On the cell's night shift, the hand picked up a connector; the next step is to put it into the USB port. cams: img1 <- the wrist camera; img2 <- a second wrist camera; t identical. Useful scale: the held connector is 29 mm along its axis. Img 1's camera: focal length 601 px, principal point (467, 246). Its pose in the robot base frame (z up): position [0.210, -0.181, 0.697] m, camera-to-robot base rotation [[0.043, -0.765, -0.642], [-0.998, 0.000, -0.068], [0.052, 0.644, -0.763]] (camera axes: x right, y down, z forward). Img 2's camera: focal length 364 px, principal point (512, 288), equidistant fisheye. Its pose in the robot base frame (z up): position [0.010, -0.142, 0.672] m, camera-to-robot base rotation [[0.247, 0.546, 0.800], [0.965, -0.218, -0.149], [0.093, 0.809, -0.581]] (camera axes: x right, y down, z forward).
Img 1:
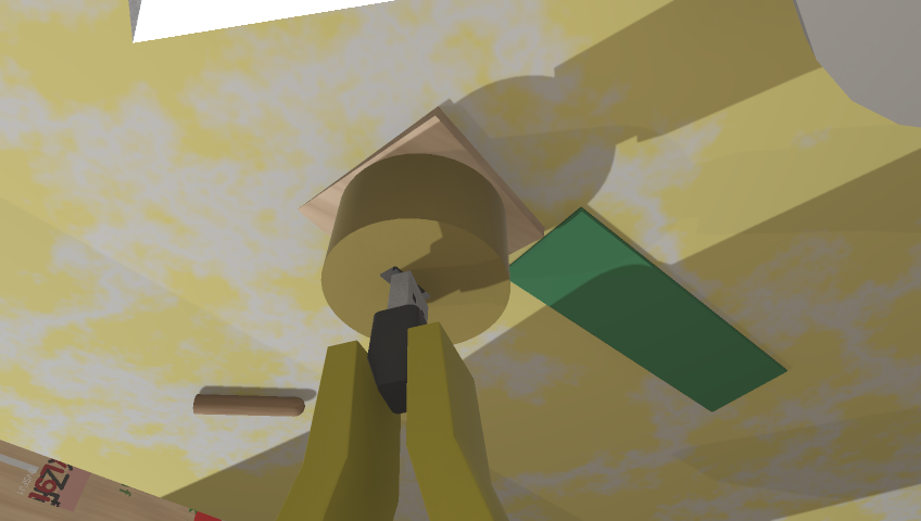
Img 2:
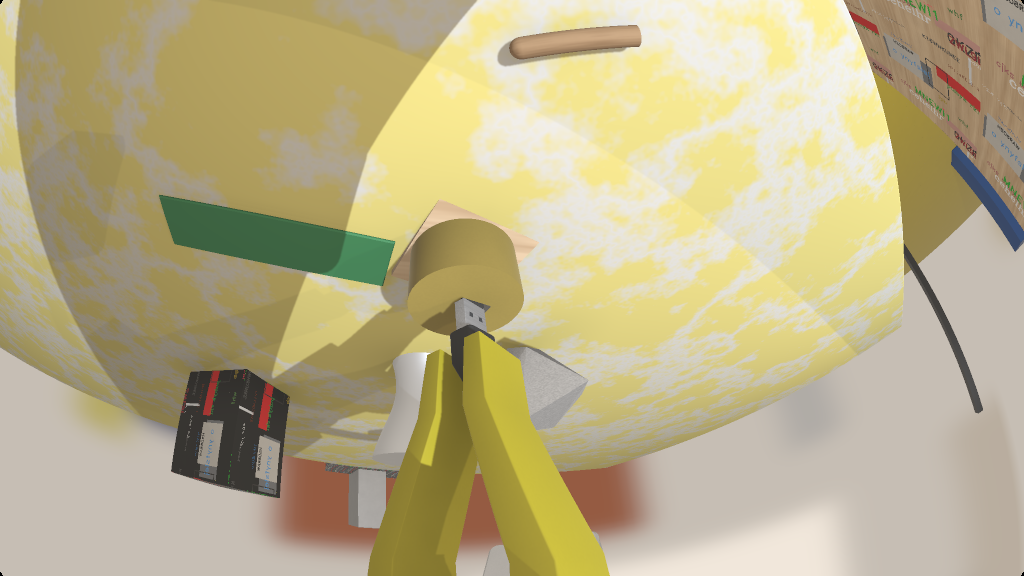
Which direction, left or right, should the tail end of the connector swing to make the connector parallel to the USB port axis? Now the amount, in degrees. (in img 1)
Left, 0.4°

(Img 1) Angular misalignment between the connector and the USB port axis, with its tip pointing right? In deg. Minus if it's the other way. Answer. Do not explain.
-0.4

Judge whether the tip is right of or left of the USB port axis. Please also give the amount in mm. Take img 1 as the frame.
Right, 1.2 mm

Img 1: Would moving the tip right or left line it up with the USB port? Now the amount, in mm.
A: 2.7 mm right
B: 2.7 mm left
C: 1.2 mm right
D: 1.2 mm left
D

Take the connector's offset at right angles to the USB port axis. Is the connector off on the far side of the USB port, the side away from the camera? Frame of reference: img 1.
Yes

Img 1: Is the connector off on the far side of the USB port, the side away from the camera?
Yes

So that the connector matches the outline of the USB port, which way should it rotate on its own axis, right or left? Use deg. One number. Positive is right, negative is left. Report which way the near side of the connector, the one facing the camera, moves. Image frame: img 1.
-19.8

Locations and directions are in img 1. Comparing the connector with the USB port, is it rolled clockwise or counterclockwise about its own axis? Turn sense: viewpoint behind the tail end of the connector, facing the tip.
Clockwise

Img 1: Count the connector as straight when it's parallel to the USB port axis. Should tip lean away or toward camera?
toward

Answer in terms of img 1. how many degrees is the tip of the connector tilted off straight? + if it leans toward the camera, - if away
-4.3°
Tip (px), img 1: (410, 291)
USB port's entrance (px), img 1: (405, 285)
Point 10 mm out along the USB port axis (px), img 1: (401, 319)
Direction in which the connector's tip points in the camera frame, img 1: [-0.01, -0.62, 0.78]
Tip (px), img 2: (469, 306)
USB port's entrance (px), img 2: (473, 305)
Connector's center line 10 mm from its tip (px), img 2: (472, 330)
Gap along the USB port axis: 0.6 mm
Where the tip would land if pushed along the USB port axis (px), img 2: (469, 304)
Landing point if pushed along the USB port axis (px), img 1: (410, 289)

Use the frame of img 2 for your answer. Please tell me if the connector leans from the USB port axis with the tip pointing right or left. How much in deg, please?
Left, 0.5°

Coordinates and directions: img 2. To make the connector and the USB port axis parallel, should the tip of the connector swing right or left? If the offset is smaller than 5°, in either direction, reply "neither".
neither
